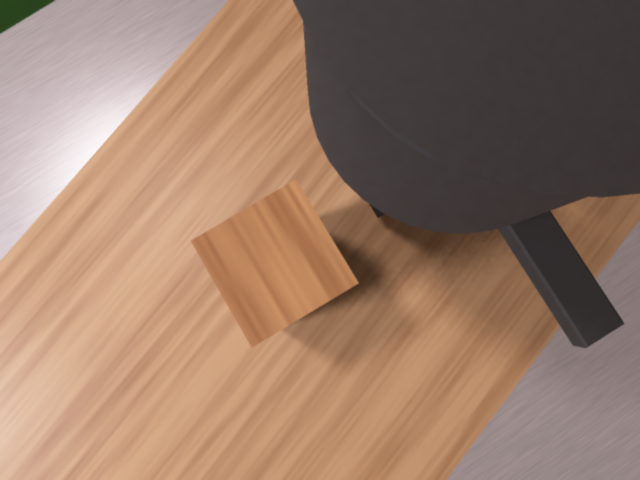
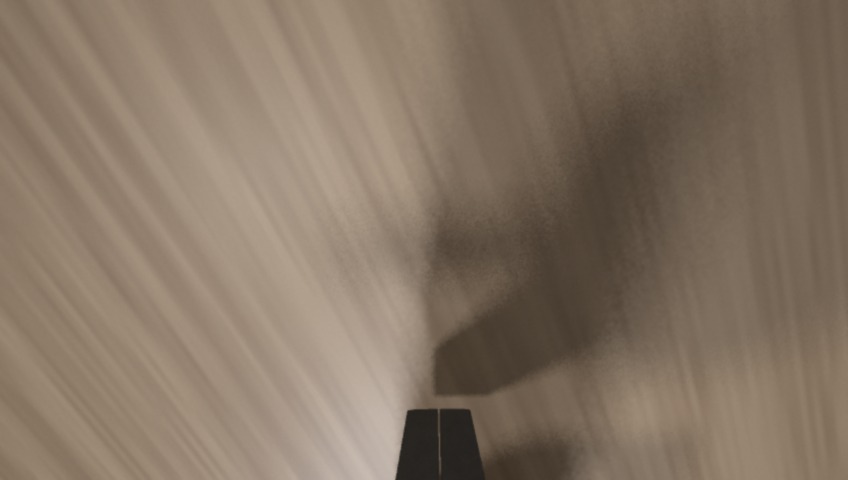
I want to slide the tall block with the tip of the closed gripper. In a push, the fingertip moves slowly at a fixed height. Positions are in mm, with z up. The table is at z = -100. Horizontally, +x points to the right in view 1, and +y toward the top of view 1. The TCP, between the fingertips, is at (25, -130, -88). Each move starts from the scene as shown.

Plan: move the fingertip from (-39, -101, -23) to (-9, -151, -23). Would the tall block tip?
Yes

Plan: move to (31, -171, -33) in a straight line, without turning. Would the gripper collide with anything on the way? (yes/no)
no

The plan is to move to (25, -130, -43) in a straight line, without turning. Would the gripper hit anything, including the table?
No
